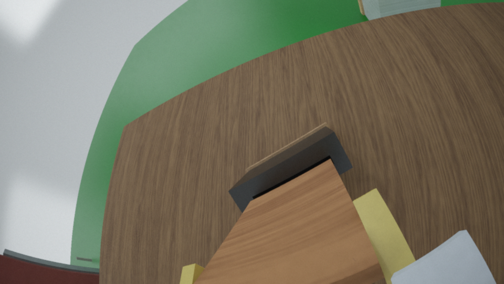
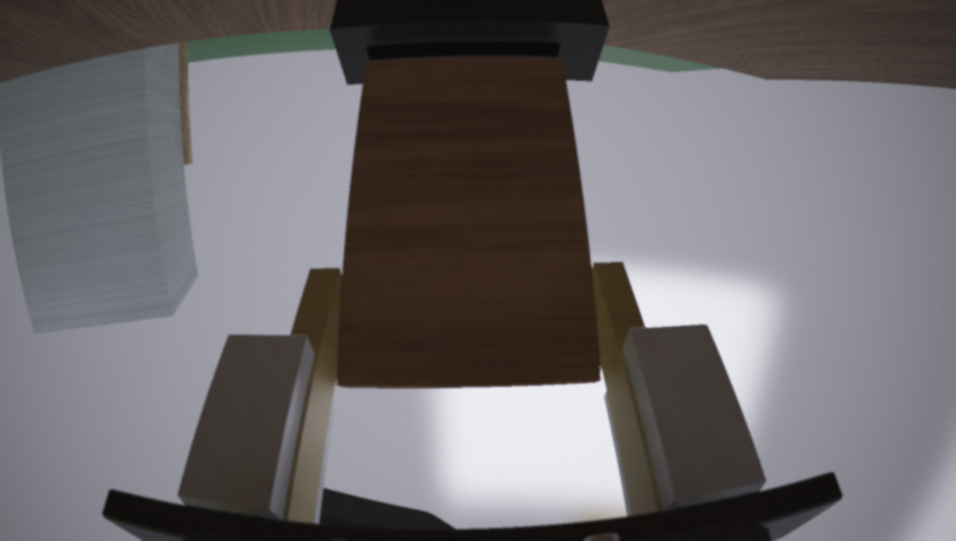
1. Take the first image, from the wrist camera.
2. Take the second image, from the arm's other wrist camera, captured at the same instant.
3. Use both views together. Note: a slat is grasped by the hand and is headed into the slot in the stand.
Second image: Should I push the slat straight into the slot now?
Yes. It's lined up and straight, so slide it straight in.
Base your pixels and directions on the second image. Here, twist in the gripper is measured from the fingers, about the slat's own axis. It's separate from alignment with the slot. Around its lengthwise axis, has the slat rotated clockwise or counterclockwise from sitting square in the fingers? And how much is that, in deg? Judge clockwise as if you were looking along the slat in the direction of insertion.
0.0°
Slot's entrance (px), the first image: (291, 181)
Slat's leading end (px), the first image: (291, 185)
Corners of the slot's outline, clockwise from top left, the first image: (252, 196), (329, 155), (334, 163), (256, 204)
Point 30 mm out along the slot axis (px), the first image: (287, 199)
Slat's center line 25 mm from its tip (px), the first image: (287, 200)
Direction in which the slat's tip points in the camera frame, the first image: [0.26, -0.14, 0.96]
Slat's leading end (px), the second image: (464, 62)
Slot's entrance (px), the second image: (463, 48)
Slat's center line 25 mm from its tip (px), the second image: (464, 126)
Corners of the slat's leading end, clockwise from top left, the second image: (365, 61), (562, 58), (559, 70), (369, 73)
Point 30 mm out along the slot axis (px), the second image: (464, 122)
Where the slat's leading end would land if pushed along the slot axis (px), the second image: (463, 48)
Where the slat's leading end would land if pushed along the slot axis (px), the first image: (291, 182)
